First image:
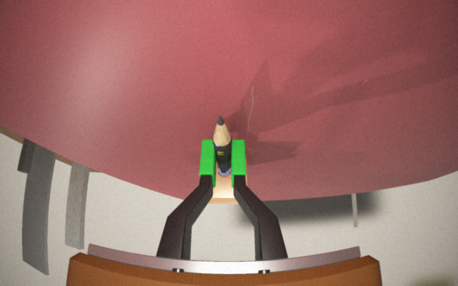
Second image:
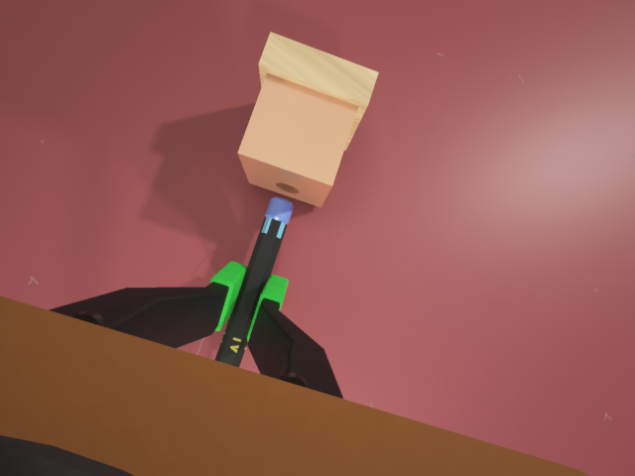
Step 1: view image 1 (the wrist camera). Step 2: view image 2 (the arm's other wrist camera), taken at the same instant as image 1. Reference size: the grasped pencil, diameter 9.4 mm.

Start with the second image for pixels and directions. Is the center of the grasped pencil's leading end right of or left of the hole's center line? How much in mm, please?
0.2 mm left
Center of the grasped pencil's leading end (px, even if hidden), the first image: x=224, y=170
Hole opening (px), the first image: x=224, y=171
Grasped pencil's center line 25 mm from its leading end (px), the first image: x=224, y=161
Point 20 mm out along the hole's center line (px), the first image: x=224, y=165
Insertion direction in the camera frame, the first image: [0.00, 0.35, 0.94]
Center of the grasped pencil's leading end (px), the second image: x=283, y=200
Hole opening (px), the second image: x=287, y=188
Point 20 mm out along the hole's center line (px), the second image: x=271, y=236
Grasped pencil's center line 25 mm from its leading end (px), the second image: x=262, y=261
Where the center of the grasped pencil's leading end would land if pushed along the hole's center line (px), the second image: x=287, y=188
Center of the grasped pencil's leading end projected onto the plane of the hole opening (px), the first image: x=224, y=171
